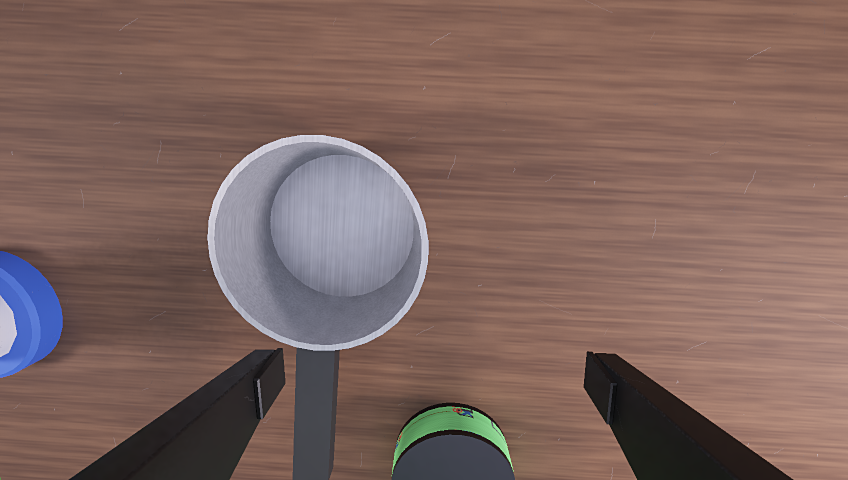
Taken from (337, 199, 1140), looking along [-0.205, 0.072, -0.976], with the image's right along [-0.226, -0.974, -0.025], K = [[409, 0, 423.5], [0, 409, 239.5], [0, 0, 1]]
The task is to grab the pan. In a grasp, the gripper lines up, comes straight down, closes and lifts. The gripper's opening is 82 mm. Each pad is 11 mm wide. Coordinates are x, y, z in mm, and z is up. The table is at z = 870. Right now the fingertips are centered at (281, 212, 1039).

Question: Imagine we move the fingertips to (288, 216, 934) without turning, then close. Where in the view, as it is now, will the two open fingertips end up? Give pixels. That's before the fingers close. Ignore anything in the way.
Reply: (345, 250) and (502, 251)

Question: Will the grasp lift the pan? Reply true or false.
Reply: false
